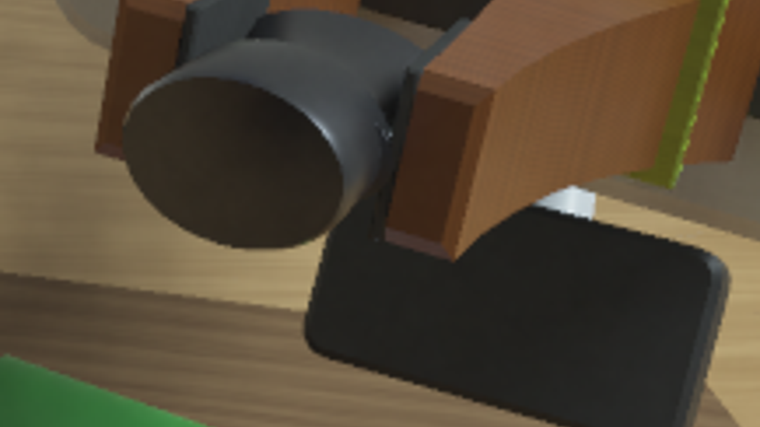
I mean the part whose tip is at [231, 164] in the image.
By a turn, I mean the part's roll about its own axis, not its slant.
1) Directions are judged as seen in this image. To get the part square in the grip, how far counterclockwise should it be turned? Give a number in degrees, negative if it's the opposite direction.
0
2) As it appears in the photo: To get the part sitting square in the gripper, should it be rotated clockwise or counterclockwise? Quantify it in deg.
0°
